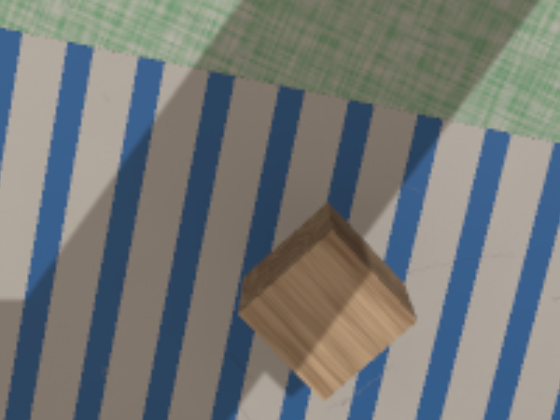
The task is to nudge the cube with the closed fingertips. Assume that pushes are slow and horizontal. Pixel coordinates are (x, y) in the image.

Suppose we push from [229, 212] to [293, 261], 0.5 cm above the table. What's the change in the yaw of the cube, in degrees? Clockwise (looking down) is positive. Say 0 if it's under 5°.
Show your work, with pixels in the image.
In the image, it goes mostly right.
The center of mass is at [325, 297]. Projected to the push's height, it's at [324, 285].
The push's line passes through the center of mass.
Pushing right, through the center of mass, slides it with almost no turn.
Answer: 0
